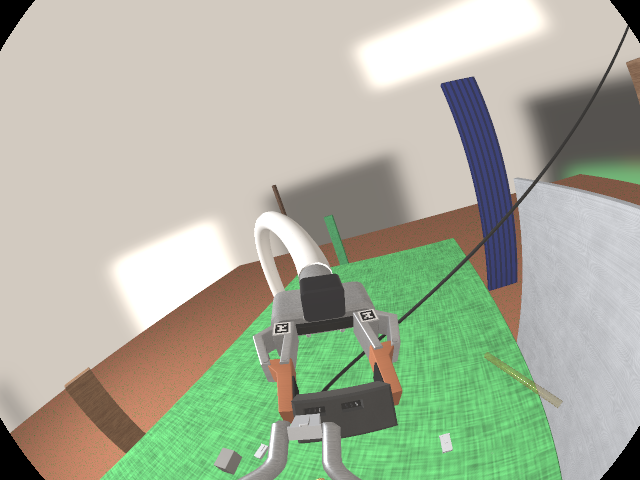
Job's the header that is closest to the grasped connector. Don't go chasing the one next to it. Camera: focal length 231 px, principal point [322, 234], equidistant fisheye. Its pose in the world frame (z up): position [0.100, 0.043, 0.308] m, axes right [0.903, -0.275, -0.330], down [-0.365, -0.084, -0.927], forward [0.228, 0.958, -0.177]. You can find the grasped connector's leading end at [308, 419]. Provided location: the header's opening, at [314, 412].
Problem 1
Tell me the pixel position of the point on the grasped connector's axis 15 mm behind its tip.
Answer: [306, 426]
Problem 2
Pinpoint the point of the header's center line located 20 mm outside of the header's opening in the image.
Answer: [313, 420]
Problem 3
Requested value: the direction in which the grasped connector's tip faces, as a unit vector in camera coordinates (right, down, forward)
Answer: [0.00, 0.53, 0.85]
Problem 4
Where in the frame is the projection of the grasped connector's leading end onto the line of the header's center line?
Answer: [313, 419]
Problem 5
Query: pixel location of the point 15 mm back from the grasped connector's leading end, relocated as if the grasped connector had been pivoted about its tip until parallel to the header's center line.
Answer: [306, 426]
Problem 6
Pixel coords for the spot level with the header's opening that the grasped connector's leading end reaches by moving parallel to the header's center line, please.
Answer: [310, 412]
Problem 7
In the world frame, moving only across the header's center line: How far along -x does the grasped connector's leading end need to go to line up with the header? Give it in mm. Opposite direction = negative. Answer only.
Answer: -2.1
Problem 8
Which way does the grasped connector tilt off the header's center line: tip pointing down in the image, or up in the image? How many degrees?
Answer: 0 degrees
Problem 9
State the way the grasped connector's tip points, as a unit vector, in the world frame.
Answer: [0.00, 0.77, -0.64]
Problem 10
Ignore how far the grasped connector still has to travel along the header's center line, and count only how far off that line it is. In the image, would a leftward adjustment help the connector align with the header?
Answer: No
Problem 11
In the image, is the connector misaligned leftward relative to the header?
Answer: Yes
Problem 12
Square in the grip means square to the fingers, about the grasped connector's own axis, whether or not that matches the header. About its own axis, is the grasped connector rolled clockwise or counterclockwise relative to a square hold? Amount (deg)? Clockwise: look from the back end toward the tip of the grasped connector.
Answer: 7 degrees counterclockwise
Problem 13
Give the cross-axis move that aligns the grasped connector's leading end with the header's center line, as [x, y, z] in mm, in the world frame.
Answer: [2.1, -0.6, -0.7]
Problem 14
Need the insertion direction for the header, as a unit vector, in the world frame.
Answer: [0.00, 0.77, -0.64]
